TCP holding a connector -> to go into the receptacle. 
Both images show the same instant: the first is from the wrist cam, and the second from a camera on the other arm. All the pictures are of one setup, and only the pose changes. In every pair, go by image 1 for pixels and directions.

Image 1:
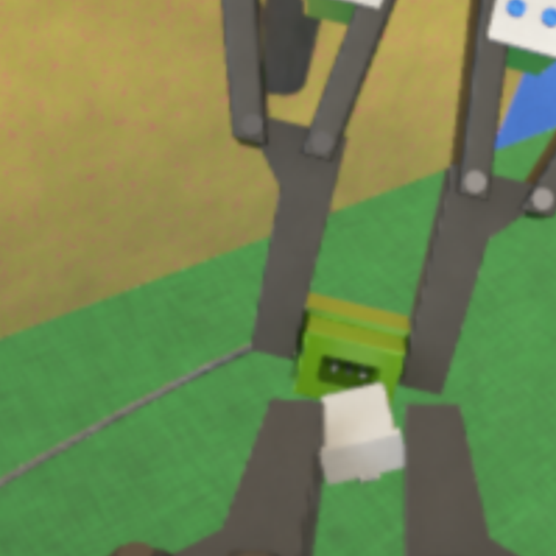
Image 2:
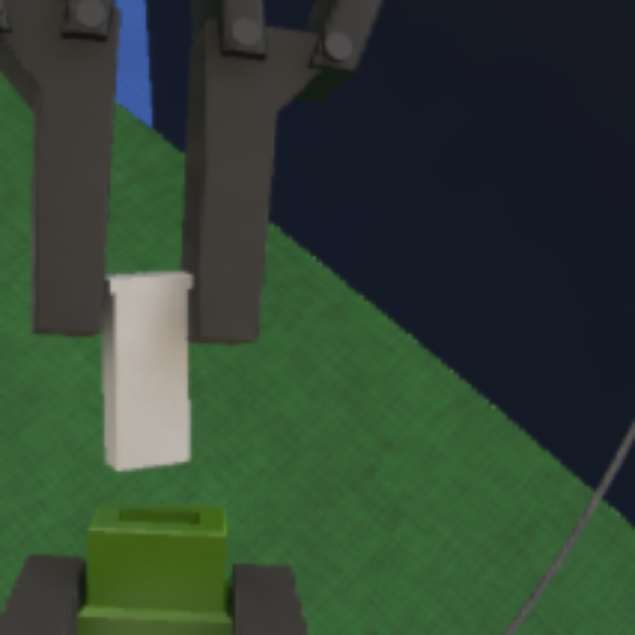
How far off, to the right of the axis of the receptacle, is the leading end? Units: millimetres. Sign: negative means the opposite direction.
+2

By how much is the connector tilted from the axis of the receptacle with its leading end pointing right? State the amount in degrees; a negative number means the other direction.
-2.8

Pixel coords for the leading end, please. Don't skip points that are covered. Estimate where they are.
(355, 402)

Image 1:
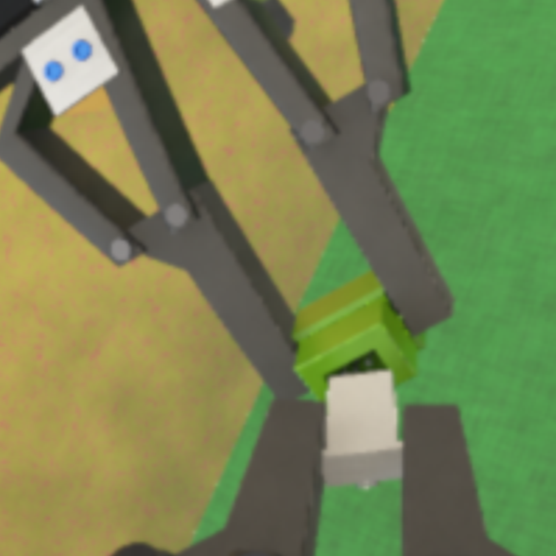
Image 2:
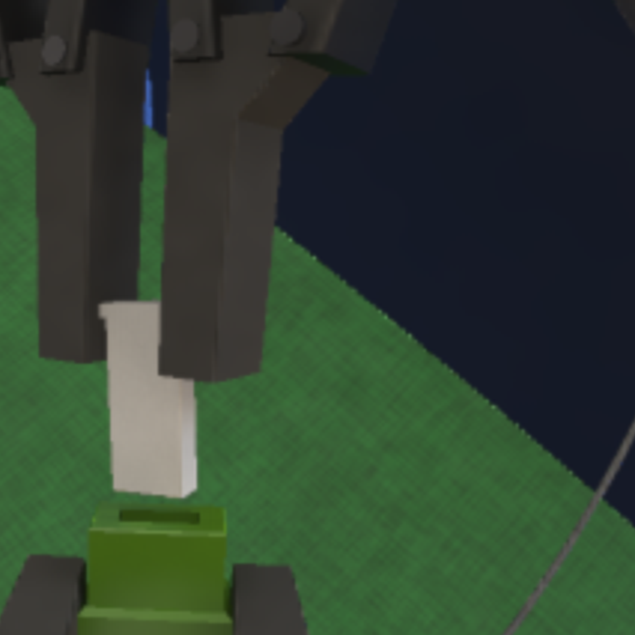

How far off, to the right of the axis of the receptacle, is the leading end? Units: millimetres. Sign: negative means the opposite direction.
+2

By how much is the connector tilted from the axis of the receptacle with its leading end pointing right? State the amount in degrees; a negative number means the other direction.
-2.7

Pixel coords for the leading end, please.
(362, 386)

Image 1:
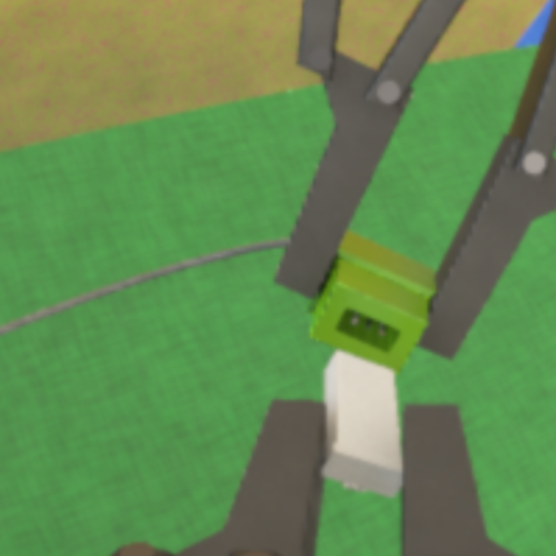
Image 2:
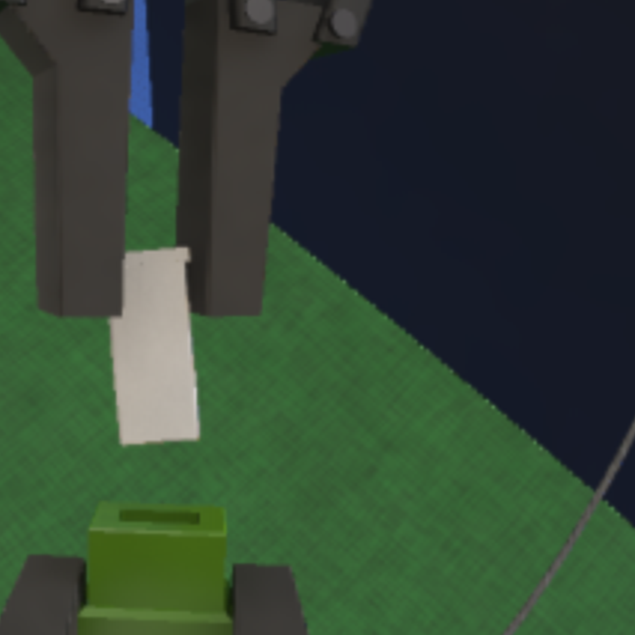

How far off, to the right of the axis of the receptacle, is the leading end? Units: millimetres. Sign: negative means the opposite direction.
-1

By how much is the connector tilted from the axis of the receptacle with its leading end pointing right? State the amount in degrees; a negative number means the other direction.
-4.7

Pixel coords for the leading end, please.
(359, 370)

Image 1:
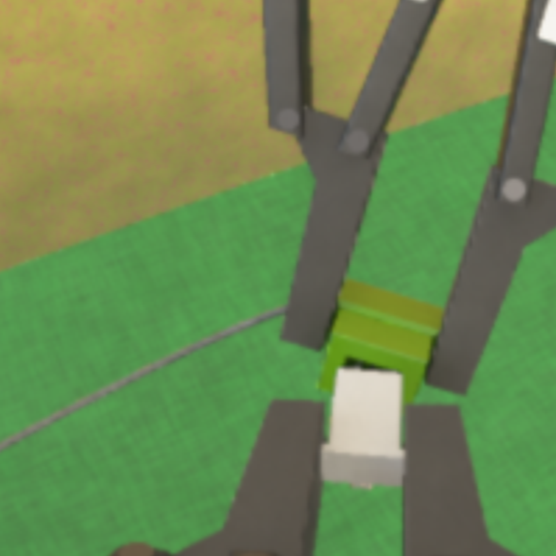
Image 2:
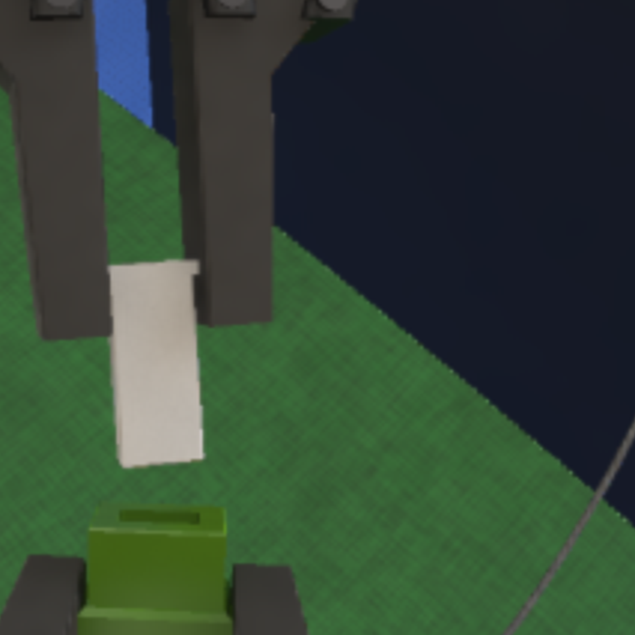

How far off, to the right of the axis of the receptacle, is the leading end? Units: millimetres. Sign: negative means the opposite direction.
0

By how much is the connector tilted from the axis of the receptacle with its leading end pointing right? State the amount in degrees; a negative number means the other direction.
-5.6

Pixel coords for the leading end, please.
(368, 383)

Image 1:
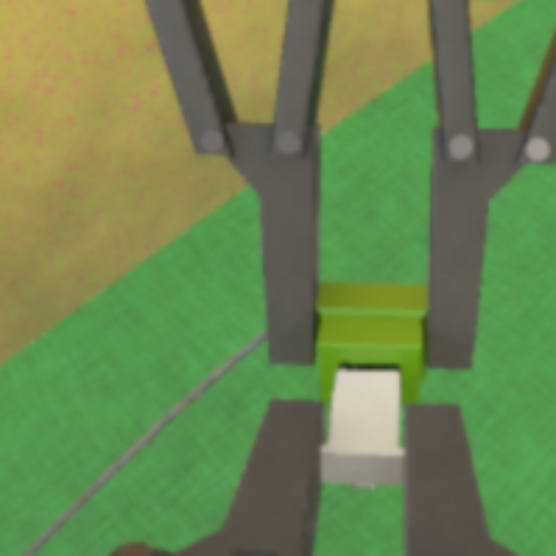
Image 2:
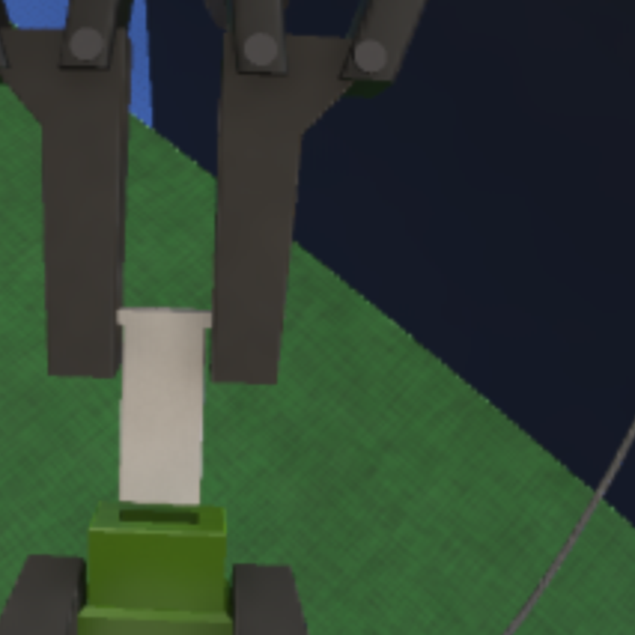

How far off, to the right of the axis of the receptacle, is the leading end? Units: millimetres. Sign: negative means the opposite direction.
0

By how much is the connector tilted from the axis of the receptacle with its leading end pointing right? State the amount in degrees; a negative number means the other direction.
0.0

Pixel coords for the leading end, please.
(368, 383)
